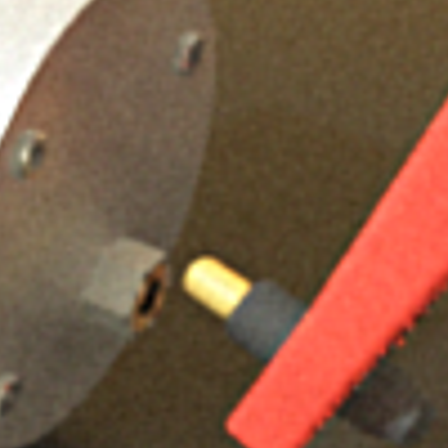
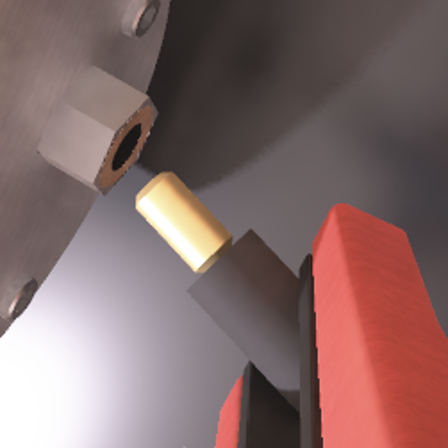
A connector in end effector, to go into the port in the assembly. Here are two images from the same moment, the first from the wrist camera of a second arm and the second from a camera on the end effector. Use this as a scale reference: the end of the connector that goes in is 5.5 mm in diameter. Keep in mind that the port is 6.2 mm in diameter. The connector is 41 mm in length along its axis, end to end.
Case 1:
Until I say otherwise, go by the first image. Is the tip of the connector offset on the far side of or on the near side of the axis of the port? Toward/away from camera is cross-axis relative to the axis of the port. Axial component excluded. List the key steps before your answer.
The first image: tip at (196, 273), port at (149, 297)
The second image: tip at (149, 184), port at (126, 147)
Let g be the gap along the axis, d the offset away from the first image's camera, and s the offset downward in the first image
s ≈ -5.7 mm
In the first image it looks 4.7 mm out along the axis: 0.94 g + 0.34 d + 0.01 s = 4.7
In the second image it looks 2.3 mm across the axis (down is positive): -0.98 d + 0.18 s = 2.3
Solving: g = 6.3 mm, d = -3.4 mm
So: Near side
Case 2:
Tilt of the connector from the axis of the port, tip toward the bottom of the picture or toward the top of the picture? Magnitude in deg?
Up, 10°
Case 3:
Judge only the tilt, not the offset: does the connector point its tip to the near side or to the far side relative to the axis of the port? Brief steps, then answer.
If it were straight, the connector would be seen about 71° from end-on
It's seen about 57° from end-on
Its rear end leans 71 - 57 = 14° to the near side, so its tip points to the far side
So: Far side
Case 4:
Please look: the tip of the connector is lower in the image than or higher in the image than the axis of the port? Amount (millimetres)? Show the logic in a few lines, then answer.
Tip at (196, 273), port at (149, 297)
Gap along the axis ≈ 6.2 mm
Pushed straight in, it lands at (158, 257)
Its miss has a component of 39.9 px toward the top of the picture
Scale that way ≈ 7.04 px/mm
Offset = 39.9 / 7.04 = 5.7 mm
So: Higher, 5.7 mm
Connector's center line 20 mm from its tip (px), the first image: (299, 344)
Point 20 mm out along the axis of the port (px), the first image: (272, 349)
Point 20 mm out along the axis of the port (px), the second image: (276, 233)
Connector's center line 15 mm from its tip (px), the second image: (244, 287)
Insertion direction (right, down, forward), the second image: [-0.86, -0.46, 0.21]
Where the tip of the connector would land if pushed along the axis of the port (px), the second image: (102, 156)
